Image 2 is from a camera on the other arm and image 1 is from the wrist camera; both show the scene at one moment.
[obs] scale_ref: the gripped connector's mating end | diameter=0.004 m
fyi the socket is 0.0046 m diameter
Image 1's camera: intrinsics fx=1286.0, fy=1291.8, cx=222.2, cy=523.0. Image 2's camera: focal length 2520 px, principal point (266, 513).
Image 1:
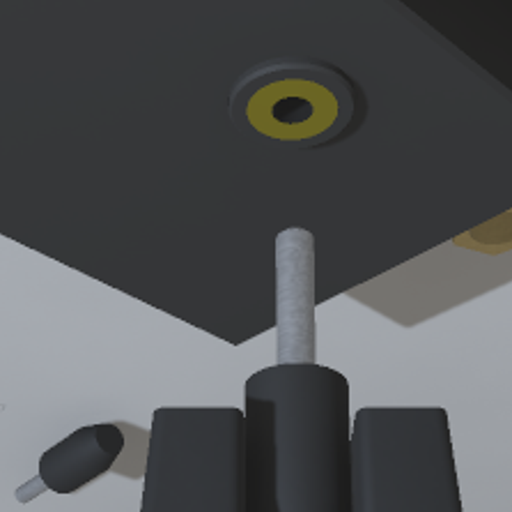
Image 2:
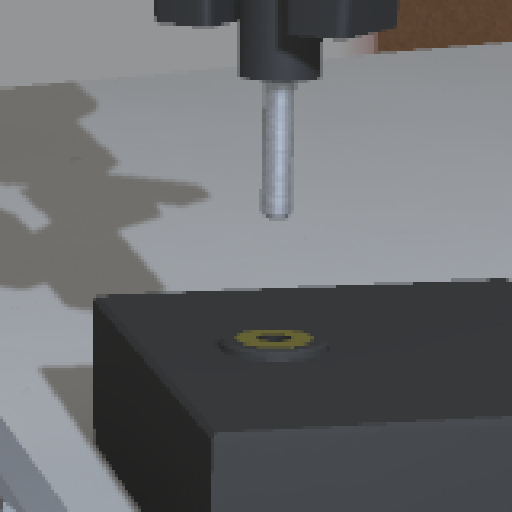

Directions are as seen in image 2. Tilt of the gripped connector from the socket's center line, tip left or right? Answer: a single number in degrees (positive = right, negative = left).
-0.4

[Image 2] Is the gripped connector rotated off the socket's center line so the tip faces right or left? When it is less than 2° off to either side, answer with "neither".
neither
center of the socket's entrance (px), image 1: (292, 110)
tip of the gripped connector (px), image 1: (294, 234)
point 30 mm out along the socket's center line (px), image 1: (297, 352)
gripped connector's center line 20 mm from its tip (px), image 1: (296, 405)
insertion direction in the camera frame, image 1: [0.00, -0.93, 0.36]
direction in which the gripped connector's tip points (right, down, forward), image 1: [0.01, -0.93, 0.36]
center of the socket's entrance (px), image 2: (274, 338)
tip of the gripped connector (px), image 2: (276, 217)
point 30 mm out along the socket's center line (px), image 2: (277, 106)
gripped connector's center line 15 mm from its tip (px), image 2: (279, 99)
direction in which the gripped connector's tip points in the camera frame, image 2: [-0.02, 0.95, 0.31]
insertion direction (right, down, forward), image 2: [-0.01, 0.95, 0.30]
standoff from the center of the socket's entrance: 15.9 mm
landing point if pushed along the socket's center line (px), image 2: (274, 338)
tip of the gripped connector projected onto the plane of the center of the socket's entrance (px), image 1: (292, 111)
